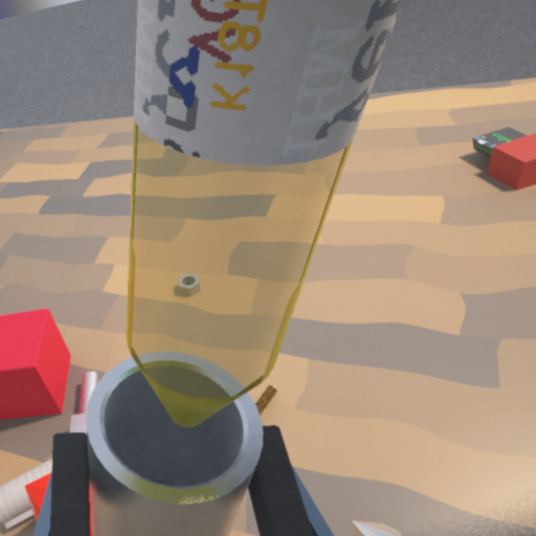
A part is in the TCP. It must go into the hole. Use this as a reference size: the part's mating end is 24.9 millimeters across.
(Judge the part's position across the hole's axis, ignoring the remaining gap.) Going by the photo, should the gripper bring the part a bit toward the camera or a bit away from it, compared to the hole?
A bit away from the camera, 1.5 mm.
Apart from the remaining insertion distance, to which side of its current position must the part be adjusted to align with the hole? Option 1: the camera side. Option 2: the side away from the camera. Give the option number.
2
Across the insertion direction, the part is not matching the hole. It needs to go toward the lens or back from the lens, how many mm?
Back from the lens, 1.5 mm.
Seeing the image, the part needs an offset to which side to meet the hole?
The left
